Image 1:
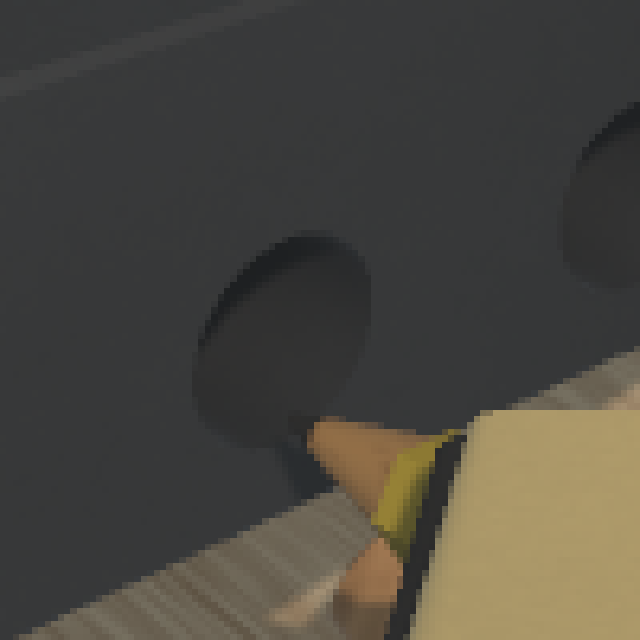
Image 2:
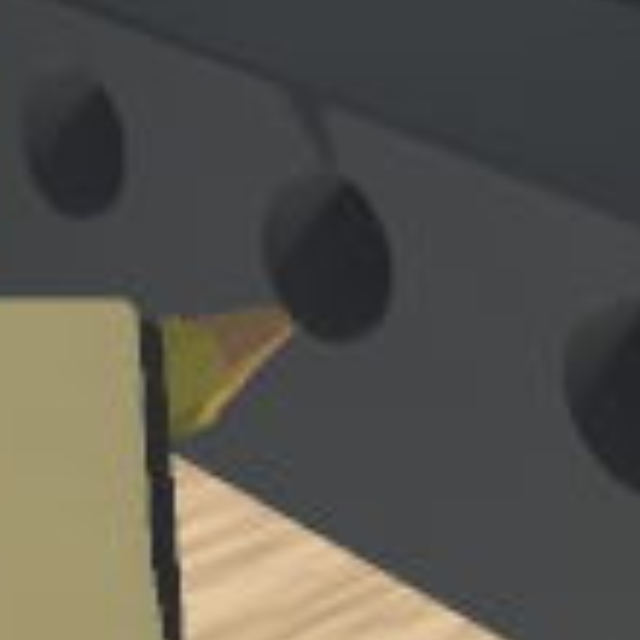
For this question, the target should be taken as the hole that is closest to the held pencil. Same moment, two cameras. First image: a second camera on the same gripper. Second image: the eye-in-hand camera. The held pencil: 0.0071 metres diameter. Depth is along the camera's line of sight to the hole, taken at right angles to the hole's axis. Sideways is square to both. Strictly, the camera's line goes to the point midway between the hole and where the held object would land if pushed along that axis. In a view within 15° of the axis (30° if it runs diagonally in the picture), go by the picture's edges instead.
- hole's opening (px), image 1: (284, 341)
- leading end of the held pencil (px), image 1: (292, 419)
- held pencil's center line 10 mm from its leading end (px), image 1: (403, 483)
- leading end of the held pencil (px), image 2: (309, 306)
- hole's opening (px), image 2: (325, 254)
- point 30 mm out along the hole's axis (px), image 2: (15, 356)
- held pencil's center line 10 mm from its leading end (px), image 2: (212, 356)
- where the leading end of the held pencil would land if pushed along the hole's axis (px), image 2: (378, 282)
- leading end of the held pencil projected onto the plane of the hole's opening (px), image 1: (211, 367)
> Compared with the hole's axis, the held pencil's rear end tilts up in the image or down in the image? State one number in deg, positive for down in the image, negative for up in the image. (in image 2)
5.7
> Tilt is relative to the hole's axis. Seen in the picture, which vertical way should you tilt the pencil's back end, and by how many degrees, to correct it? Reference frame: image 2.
Up, 5.7°
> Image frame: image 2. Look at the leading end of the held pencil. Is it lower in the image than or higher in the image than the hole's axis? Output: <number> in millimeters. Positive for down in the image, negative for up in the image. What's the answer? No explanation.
3
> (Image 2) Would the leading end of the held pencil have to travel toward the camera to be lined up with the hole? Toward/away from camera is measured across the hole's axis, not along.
no
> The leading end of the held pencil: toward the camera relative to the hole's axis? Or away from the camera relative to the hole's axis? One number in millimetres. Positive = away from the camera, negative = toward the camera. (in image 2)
-4
